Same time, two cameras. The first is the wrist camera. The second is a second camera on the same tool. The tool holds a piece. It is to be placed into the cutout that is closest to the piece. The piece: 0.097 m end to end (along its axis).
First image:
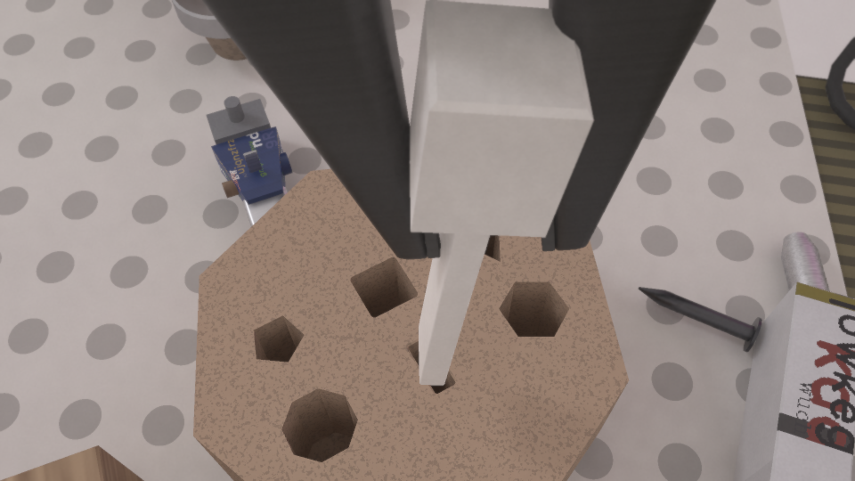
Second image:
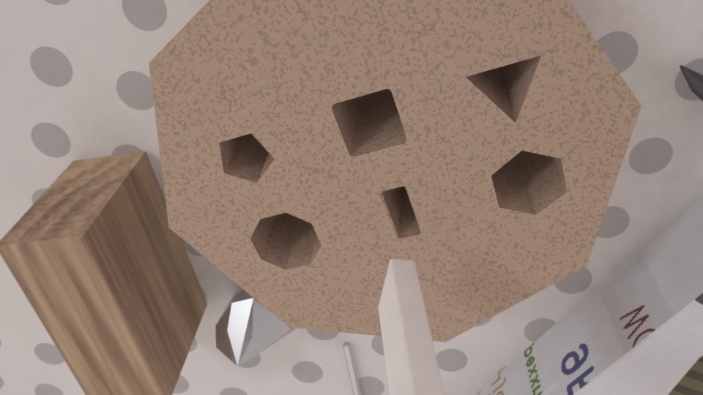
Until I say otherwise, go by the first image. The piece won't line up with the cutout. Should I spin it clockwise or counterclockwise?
Spin it 28° counterclockwise.
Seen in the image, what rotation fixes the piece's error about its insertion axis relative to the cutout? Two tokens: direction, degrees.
anticlockwise 28
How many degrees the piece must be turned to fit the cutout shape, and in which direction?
28° counterclockwise
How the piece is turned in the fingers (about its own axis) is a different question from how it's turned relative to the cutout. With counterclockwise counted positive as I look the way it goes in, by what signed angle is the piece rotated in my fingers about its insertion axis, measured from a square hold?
2°
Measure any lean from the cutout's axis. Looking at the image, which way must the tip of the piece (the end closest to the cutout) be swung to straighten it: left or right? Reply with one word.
right
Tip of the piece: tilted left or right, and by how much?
Left by 7°
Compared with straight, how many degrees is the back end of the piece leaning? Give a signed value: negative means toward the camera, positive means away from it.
+2°
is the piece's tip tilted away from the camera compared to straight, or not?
no
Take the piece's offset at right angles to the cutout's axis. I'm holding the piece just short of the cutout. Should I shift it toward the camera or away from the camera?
I should shift it away from the camera.
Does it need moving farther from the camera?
Yes.
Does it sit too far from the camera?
No.
